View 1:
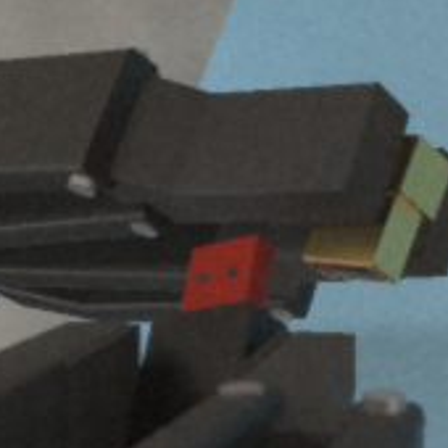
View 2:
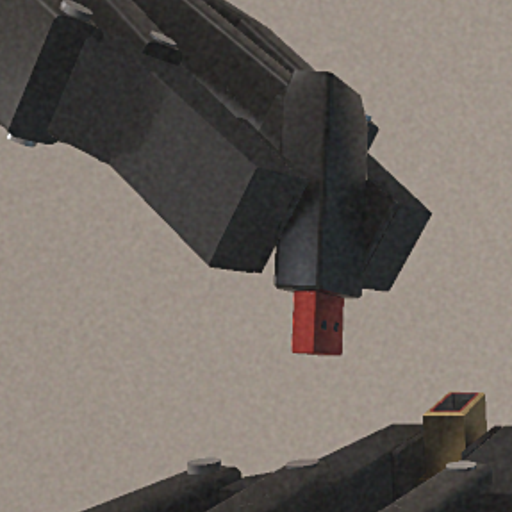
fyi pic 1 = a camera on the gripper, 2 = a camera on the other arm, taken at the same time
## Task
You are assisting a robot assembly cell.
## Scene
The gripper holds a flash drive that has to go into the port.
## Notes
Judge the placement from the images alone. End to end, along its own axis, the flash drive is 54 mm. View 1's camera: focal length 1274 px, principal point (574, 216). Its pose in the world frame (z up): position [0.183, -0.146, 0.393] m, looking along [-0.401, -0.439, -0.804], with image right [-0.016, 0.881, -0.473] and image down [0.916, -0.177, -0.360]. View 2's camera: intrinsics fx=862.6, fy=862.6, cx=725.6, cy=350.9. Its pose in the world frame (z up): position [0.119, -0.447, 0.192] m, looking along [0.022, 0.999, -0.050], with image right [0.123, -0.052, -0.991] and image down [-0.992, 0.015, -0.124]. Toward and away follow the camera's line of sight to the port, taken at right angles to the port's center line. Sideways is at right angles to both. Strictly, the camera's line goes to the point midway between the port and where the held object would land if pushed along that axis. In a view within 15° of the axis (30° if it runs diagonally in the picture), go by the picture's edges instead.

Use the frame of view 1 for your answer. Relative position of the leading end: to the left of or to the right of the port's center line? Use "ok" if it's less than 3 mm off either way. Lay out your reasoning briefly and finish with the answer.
Leading end at (234, 247), port at (348, 271)
Gap along the axis ≈ 8.7 mm
Pushed straight in, it lands at (256, 196)
Its miss has a component of 113.4 px left
Scale that way ≈ 6.37 px/mm
Offset = 113.4 / 6.37 = 17.8 mm
Final answer: Left
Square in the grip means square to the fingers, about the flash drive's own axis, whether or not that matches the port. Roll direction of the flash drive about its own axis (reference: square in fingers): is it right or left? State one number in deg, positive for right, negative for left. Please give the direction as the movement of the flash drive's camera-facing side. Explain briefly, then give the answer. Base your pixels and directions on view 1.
Across its leading end, its midline runs from (202, 254) to (267, 240)
Square in the fingers, that would run from (194, 245) to (274, 249)
So it's rolled about 26° left
Final answer: -26
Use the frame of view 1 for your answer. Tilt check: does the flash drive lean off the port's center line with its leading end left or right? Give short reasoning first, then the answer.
Leading end at (234, 247)
20 mm back along its center line: (210, 372)
If it were straight, that would be at (181, 372)
The difference has a component of 27.6 px right
At about 7.23 px/mm, that's 27.6 / 7.23 = 3.8 mm
Its back end leans asin(3.8 / 20) = 11° that way, so its leading end points left
Final answer: Left
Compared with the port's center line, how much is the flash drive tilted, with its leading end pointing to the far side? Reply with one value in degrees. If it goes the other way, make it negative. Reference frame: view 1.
11
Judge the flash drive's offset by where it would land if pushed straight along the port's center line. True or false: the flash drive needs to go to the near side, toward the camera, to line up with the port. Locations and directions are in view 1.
False
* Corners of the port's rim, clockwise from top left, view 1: (311, 262), (369, 268), (385, 281), (329, 275)
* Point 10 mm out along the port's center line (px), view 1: (327, 326)
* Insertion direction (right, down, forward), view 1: [0.28, -0.88, 0.37]
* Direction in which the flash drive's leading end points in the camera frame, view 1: [0.04, -0.87, 0.49]
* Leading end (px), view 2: (317, 354)
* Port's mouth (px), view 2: (455, 402)
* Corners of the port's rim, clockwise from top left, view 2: (431, 411), (452, 393), (476, 393), (458, 411)
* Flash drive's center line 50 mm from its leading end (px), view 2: (327, 103)
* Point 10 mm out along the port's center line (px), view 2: (452, 352)
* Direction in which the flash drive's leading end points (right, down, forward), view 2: [-0.02, 1.00, -0.04]
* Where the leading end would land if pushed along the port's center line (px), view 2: (321, 397)
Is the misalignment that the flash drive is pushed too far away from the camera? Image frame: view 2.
Yes
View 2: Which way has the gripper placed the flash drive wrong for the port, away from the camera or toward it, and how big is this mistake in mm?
Away from the camera, 11.6 mm.
